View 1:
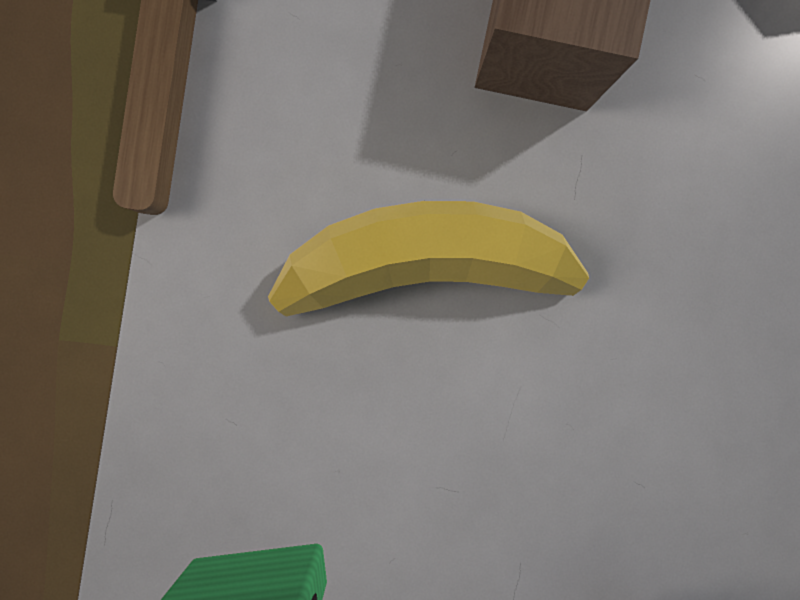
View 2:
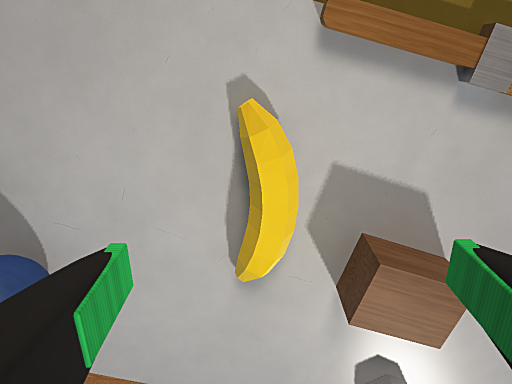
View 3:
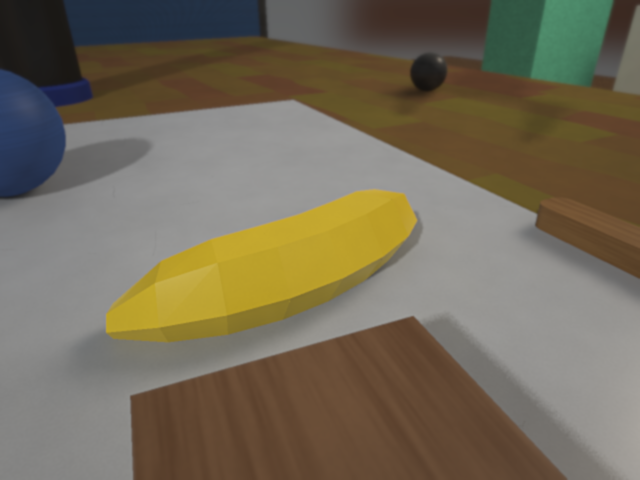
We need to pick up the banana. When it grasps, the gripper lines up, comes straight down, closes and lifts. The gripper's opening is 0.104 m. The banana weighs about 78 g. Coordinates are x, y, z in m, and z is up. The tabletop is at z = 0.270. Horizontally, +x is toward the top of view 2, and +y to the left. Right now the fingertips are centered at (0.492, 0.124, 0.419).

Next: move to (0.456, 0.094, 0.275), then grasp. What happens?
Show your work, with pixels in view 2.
Open fingertips: (241, 199) and (383, 197)
Their height above the table: 0.005 m
Way in: clear.
The fingers overlap it by 0.025 m from their tips.
Width at the pads: 0.034 m
Once gripped, the pads press on it head-on.
Weight: about 78 g
Center of mass: (267, 203), 0.005 m horizontally from the middle of where it's gripped
The pads can hold that.
Answer: It's held firmly, and lifts cleanly.

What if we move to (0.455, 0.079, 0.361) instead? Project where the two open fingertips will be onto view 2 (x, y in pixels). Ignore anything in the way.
(263, 264) and (465, 261)
